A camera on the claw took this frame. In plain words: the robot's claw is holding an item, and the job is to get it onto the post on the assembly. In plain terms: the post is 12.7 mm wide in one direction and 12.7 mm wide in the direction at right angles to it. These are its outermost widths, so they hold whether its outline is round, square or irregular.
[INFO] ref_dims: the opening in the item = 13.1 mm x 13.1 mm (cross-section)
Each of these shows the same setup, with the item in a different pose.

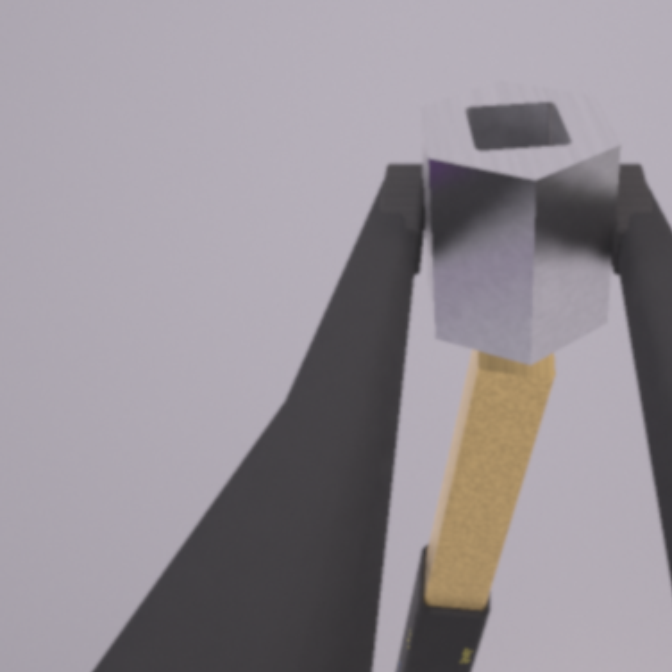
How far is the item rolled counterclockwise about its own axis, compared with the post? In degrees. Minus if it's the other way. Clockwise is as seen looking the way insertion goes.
7.7
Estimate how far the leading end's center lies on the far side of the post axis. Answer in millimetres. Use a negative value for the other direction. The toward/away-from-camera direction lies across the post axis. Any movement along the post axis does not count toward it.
-4.2
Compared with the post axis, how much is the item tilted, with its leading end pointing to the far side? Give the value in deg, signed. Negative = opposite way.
-3.5
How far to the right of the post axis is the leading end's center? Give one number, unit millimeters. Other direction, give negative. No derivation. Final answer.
-2.1
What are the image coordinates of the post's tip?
x=516, y=345

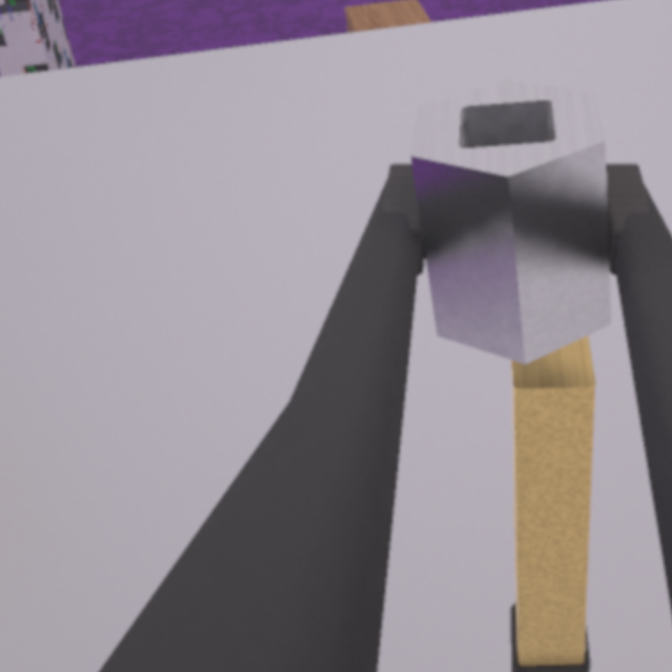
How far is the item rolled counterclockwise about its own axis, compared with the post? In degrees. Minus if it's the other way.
-1.0
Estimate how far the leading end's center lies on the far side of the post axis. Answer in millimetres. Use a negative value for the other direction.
0.6
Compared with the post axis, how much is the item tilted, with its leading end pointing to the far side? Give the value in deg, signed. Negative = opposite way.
-0.7
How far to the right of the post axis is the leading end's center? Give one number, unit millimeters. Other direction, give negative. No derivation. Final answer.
-4.6
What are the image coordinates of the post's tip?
x=552, y=359

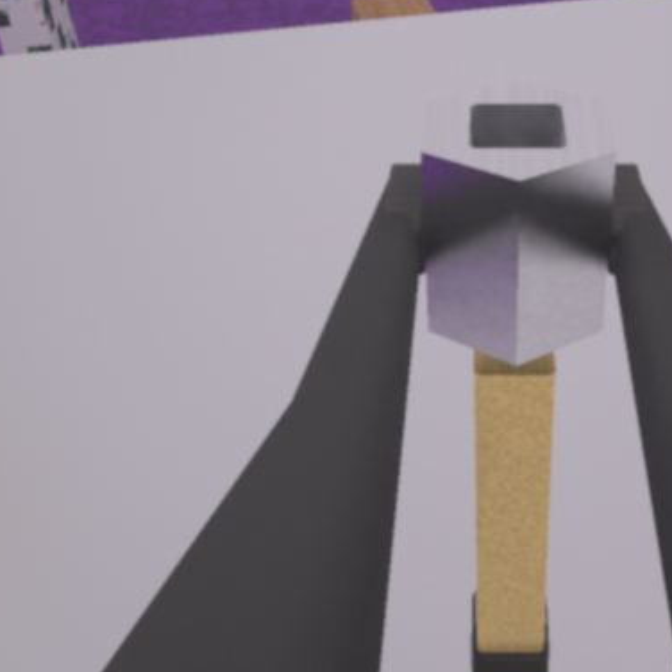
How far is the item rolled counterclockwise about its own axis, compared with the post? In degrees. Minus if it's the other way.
0.0
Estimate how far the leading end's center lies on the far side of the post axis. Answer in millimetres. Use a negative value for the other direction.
0.0
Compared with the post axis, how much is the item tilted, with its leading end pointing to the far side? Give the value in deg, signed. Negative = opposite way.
0.0
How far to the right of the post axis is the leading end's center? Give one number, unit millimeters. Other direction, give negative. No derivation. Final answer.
0.0
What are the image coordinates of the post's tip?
x=513, y=347

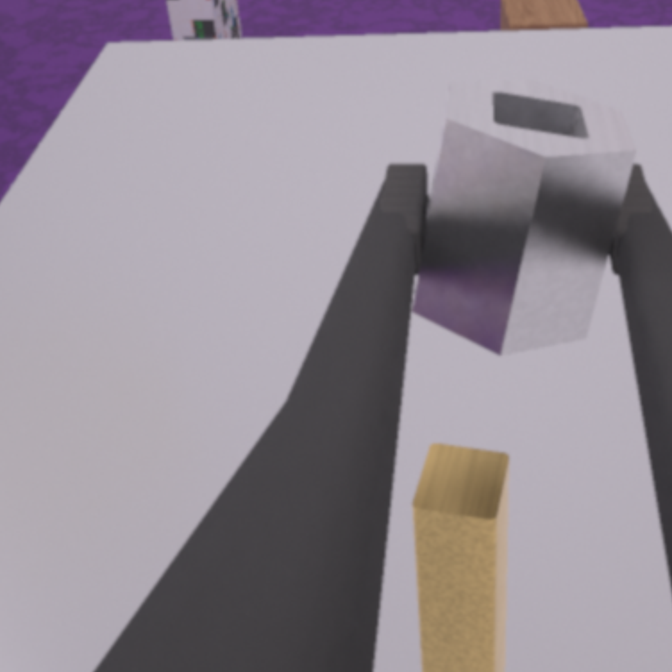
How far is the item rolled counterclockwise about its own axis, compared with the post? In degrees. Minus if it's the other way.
10.2
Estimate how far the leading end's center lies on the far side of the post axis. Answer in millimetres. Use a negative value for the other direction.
14.2
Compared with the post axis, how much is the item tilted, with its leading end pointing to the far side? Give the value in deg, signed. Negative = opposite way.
-6.6
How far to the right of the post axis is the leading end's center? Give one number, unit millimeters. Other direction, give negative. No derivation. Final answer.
5.6
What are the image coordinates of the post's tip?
x=462, y=479

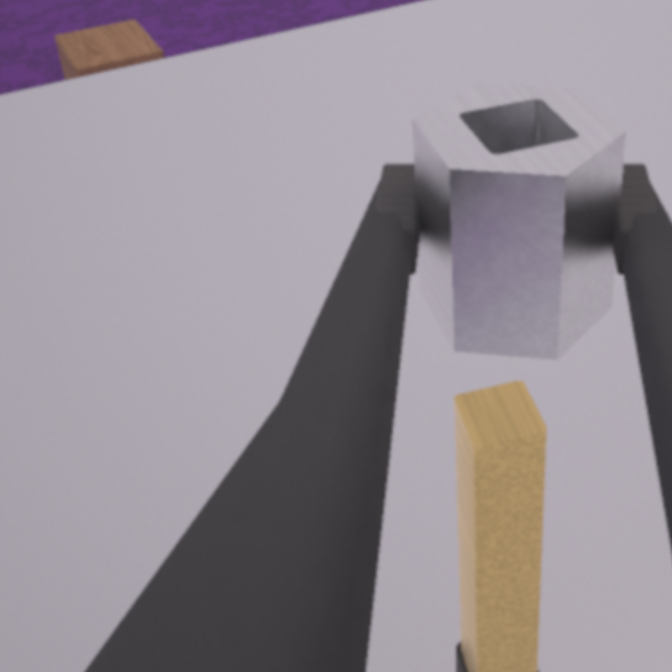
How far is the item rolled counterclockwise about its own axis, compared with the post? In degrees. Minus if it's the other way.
4.7
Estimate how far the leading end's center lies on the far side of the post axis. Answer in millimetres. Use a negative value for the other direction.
-0.5
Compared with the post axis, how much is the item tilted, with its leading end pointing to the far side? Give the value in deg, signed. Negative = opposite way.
0.0
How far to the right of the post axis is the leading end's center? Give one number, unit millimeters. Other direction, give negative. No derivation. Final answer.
2.3
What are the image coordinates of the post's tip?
x=499, y=412

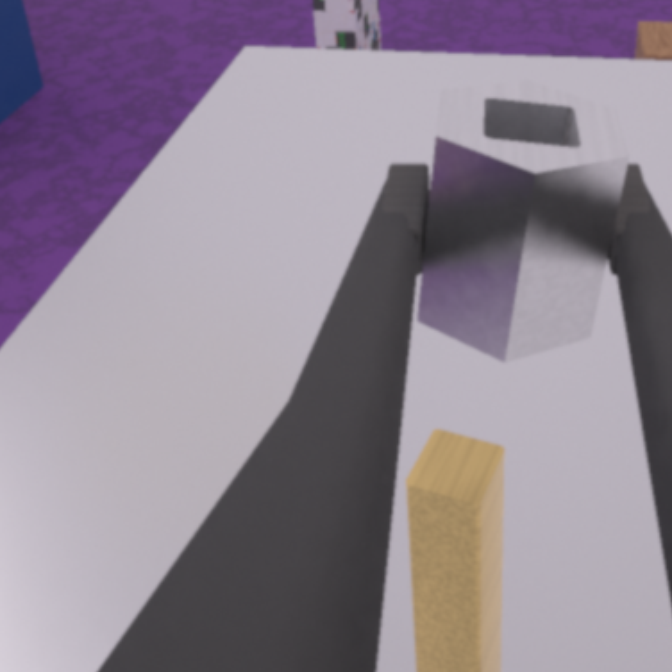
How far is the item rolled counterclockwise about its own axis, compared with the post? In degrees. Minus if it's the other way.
19.4
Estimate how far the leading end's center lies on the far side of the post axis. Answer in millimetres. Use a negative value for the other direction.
7.0
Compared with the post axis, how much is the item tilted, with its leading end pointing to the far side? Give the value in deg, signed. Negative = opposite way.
-0.9
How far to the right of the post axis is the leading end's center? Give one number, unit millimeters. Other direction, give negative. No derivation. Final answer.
7.4
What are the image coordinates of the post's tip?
x=456, y=464

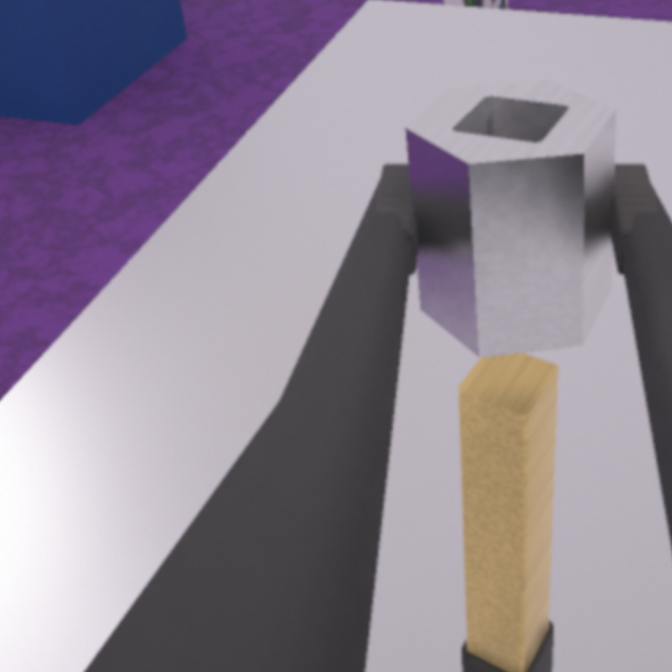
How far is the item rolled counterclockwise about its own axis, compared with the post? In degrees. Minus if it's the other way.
5.3
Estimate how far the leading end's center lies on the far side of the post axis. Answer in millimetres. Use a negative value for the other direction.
-0.9
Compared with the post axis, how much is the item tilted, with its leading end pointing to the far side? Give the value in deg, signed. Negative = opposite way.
-4.1
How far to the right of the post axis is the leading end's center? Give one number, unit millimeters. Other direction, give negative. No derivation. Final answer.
1.2
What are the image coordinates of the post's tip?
x=508, y=377
